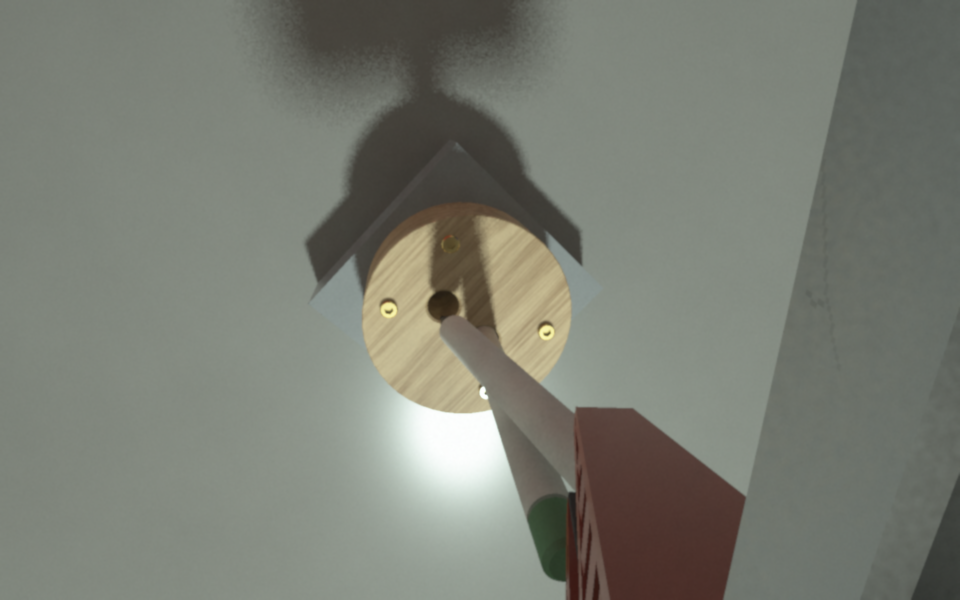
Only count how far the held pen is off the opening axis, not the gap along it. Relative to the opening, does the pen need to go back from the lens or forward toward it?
Forward toward the lens, 3 mm.
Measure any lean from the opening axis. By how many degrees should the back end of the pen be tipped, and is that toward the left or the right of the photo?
10.7°, toward the left.
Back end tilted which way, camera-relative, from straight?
Toward the camera.
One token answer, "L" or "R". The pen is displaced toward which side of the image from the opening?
L
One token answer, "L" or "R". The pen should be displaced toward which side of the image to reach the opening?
R
